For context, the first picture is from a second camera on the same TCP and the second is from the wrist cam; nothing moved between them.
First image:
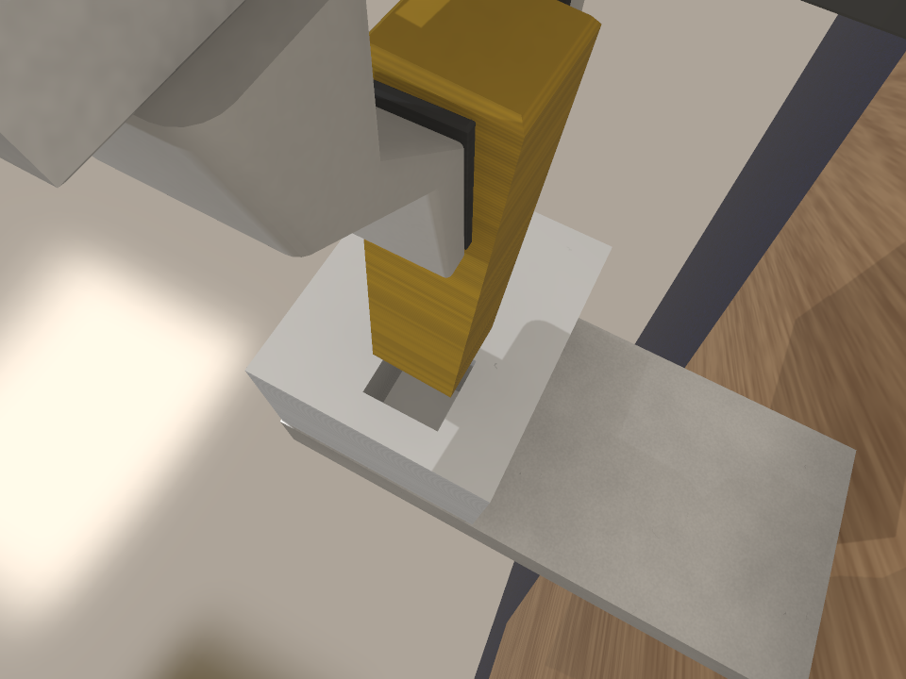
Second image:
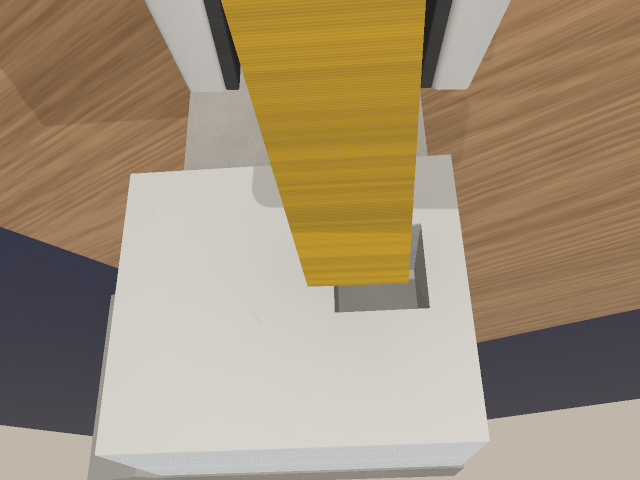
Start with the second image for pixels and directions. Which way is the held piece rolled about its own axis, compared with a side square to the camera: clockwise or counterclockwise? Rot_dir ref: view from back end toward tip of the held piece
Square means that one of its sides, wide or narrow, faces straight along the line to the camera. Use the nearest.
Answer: Clockwise
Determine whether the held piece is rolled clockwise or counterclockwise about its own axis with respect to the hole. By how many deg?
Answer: 1 degree clockwise
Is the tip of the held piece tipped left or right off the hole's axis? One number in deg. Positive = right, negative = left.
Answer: 1
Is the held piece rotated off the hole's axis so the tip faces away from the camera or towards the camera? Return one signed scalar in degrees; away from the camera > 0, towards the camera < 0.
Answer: -1
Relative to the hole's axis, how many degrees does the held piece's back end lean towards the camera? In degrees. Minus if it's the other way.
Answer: -1
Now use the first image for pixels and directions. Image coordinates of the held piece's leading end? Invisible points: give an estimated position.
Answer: (433, 342)
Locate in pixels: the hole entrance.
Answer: (420, 376)
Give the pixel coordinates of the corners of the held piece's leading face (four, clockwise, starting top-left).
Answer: (419, 296), (484, 331), (448, 392), (380, 354)
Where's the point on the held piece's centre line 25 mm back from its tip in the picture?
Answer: (441, 290)
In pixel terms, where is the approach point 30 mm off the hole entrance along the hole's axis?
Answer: (422, 324)
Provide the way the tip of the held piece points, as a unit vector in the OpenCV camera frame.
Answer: [-0.10, 0.42, 0.90]
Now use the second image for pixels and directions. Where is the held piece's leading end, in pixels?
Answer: (356, 242)
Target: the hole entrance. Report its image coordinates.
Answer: (379, 266)
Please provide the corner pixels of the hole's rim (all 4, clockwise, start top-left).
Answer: (331, 228), (421, 223), (429, 308), (334, 312)
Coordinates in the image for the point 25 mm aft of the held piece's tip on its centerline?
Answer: (350, 179)
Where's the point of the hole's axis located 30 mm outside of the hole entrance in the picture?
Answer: (380, 203)
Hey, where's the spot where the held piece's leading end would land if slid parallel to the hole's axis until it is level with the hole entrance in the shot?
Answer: (358, 265)
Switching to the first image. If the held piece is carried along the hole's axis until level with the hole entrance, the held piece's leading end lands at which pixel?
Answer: (431, 362)
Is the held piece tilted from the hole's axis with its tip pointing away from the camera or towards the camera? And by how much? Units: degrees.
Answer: 1 degree towards
